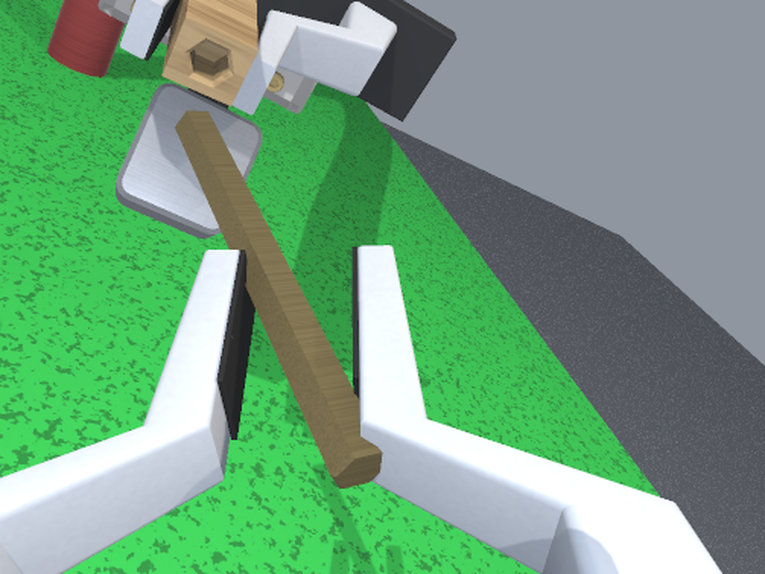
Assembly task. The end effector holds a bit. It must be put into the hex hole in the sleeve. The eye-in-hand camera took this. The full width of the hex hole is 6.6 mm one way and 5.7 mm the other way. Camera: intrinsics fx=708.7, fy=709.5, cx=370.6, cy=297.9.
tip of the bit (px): (195,126)
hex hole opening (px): (209,63)
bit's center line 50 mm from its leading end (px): (312,367)
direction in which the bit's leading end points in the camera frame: [-0.40, -0.66, 0.63]
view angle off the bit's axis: 32.4°
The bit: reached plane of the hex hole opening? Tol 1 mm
no
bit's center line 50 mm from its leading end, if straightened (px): (170,383)
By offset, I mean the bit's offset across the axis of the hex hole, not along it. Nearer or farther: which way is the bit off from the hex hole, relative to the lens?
Farther
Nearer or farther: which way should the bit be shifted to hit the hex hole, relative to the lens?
Nearer
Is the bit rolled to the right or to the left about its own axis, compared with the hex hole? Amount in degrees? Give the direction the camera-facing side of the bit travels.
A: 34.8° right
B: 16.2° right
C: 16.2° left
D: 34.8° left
C
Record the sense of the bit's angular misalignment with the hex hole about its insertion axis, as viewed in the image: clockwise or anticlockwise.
anticlockwise
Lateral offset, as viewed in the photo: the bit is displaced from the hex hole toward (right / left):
Left
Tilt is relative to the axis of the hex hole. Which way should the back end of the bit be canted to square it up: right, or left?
It should be canted left.
